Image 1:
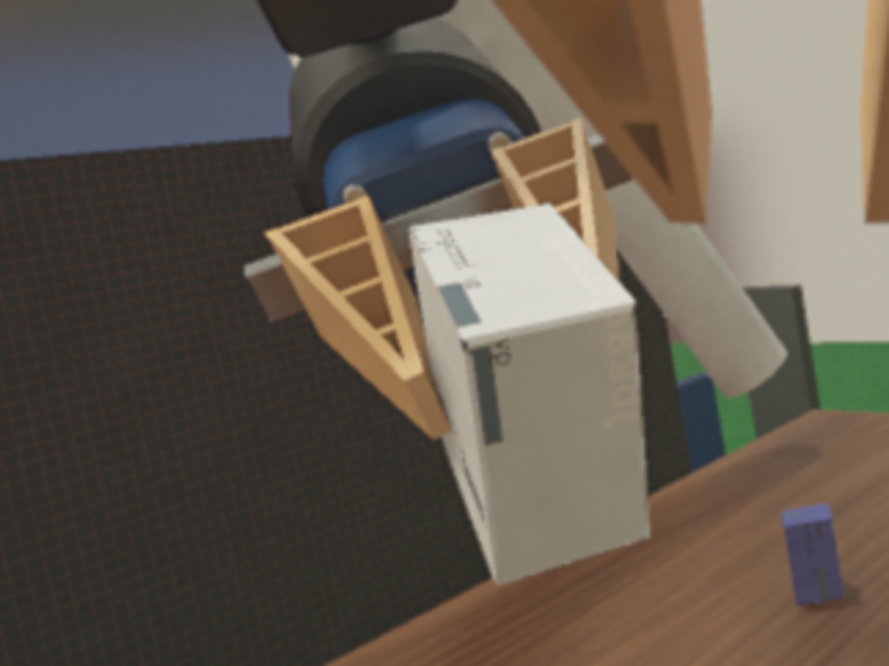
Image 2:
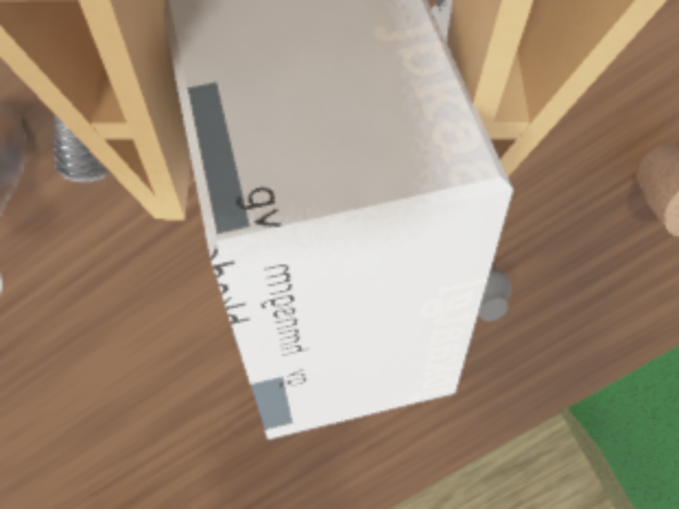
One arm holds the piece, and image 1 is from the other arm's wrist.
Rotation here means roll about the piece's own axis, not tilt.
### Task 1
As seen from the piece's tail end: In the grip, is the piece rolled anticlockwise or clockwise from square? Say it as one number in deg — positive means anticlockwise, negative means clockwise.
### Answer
14
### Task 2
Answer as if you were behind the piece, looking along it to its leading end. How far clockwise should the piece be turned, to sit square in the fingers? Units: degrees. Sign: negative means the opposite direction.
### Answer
14
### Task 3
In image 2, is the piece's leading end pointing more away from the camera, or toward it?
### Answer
away
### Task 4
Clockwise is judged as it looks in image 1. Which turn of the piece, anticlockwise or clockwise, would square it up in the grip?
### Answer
anticlockwise
